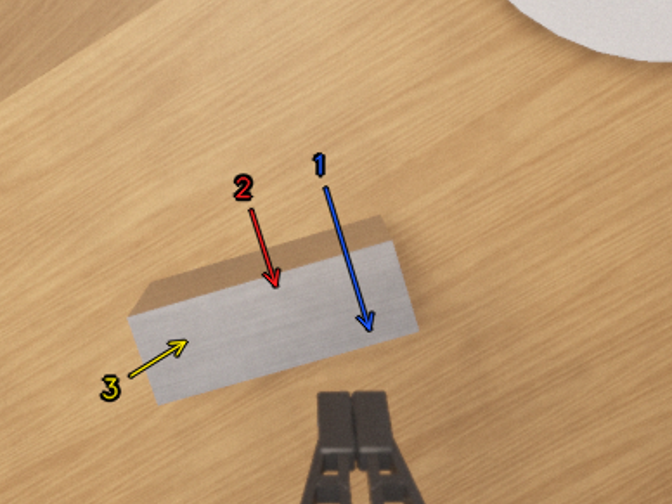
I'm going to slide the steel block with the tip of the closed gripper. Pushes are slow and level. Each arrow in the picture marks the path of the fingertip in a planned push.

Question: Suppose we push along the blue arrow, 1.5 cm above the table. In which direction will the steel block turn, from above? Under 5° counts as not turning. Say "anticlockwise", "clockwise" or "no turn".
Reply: clockwise
